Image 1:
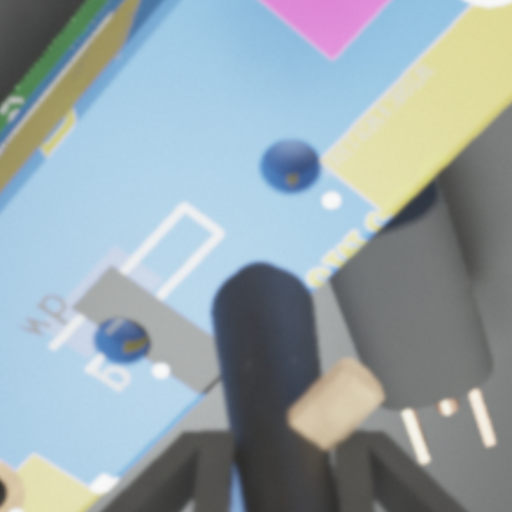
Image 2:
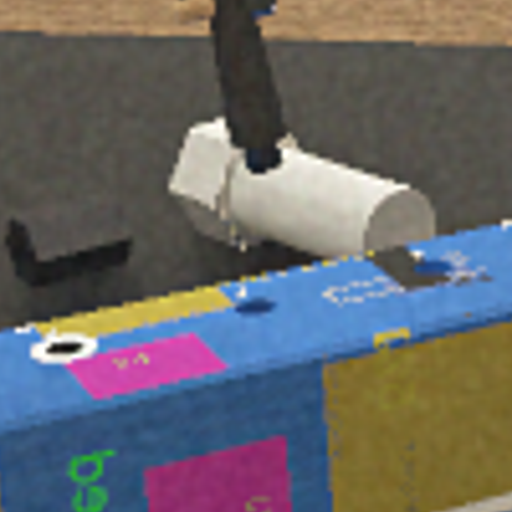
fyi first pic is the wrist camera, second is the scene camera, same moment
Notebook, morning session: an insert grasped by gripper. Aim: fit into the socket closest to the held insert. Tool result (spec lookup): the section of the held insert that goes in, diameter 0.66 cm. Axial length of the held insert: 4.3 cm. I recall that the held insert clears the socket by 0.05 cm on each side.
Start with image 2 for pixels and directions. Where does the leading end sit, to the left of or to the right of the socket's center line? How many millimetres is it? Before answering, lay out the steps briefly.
Leading end at (265, 166), socket at (256, 306)
Gap along the axis ≈ 26.6 mm
Pushed straight in, it lands at (276, 306)
Its miss has a component of 20.2 px to the right
Scale that way ≈ 5.64 px/mm
Offset = 20.2 / 5.64 = 3.6 mm
=> right, 3.6 mm
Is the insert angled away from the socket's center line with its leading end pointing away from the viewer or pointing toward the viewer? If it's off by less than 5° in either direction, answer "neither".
neither
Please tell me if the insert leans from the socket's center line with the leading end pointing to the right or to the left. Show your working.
Leading end at (265, 166)
30 mm back along its center line: (230, 6)
If it were straight, that would be at (251, 0)
The difference has a component of 21.5 px to the left
At about 5.92 px/mm, that's 21.5 / 5.92 = 3.6 mm
Its back end leans asin(3.6 / 30) = 7° that way, so its leading end points to the right
=> right
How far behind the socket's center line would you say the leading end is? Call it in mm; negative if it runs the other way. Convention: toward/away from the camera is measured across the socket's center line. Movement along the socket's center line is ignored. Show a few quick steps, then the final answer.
Image 2: leading end at (265, 166), socket at (256, 306)
Image 1: leading end at (259, 287), socket at (290, 167)
Let g be the gap along the axis, d the offset away from image 2's camera, and s the offset to the right in image 2
s ≈ 3.6 mm
In image 2 it looks 24.4 mm out along the axis: 0.93 g + 0.37 d = 24.4
In image 1 it looks 12.5 mm out along the axis: 0.44 g + 0.79 d + 0.43 s = 12.5
Solving: g = 26.6 mm, d = -1.0 mm
=> -1.0
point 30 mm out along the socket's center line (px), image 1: (292, 296)
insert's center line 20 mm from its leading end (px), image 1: (272, 386)
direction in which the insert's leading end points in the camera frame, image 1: [-0.08, -0.38, 0.92]
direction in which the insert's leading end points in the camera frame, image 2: [0.13, 0.91, 0.40]
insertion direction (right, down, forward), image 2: [0.02, 0.94, 0.33]
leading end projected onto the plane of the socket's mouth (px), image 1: (262, 175)
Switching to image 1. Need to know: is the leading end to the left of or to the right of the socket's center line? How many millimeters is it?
left, 3.5 mm
